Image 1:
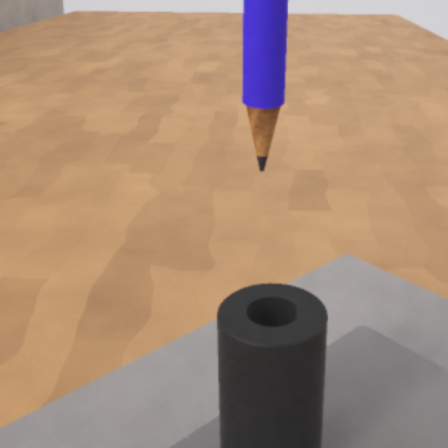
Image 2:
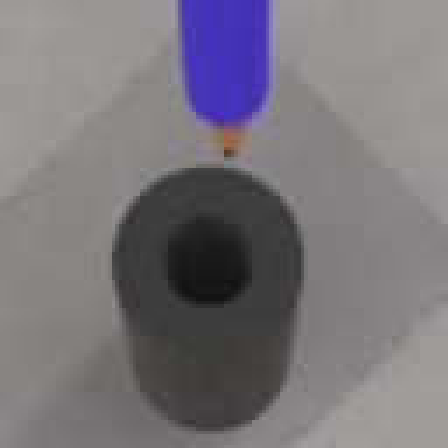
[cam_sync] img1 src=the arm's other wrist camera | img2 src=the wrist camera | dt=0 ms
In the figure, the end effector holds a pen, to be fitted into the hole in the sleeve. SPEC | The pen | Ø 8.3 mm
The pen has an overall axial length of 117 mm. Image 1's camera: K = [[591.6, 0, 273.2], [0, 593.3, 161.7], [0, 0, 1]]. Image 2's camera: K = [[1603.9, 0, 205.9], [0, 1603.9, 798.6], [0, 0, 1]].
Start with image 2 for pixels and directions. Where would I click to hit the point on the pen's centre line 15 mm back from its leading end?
(226, 84)
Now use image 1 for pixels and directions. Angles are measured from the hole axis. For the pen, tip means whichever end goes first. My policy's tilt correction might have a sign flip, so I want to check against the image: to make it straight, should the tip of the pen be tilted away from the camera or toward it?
The tip should be tilted toward the camera.
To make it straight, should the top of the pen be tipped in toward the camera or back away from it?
It should be tipped 4 degrees back away from the camera.
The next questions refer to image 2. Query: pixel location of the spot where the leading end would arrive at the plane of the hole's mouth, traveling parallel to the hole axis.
(228, 261)
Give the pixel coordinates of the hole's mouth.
(208, 261)
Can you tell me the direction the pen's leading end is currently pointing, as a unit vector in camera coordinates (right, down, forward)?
[0.03, 0.07, 1.00]
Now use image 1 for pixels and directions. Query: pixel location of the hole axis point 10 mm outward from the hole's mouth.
(272, 272)
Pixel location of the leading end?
(261, 171)
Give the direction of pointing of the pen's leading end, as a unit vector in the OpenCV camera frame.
[-0.03, 0.92, 0.39]
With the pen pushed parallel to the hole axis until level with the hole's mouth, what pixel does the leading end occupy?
(261, 310)
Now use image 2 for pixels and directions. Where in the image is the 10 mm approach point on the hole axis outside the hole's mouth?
(207, 233)
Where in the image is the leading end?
(228, 156)
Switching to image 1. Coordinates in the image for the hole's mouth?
(272, 311)
